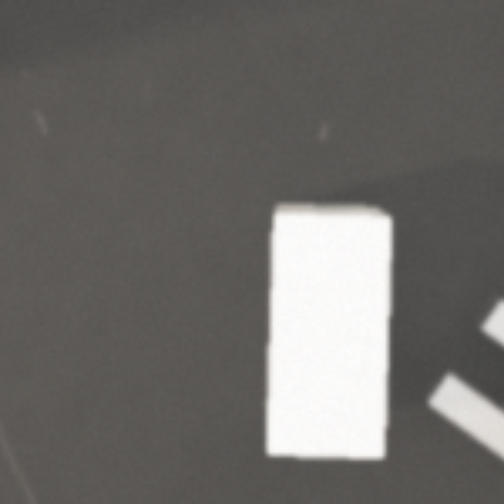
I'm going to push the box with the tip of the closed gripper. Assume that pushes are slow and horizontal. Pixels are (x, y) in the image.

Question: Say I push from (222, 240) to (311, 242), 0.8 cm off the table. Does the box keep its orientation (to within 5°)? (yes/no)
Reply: no
